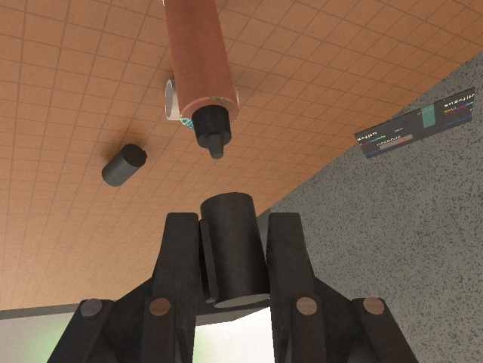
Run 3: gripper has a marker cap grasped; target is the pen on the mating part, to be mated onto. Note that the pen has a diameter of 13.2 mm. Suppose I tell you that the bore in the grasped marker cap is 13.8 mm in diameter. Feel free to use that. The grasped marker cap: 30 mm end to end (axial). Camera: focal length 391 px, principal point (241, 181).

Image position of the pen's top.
(217, 156)
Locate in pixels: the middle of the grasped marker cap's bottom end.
(226, 203)
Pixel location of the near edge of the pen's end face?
(217, 153)
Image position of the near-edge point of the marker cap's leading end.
(224, 192)
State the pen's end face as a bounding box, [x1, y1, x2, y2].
[211, 153, 223, 159]
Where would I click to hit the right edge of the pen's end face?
(223, 155)
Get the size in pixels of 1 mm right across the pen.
3.0
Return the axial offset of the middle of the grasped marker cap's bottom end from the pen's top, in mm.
17.2 mm
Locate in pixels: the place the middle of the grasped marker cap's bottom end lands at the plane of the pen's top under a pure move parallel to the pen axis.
(217, 156)
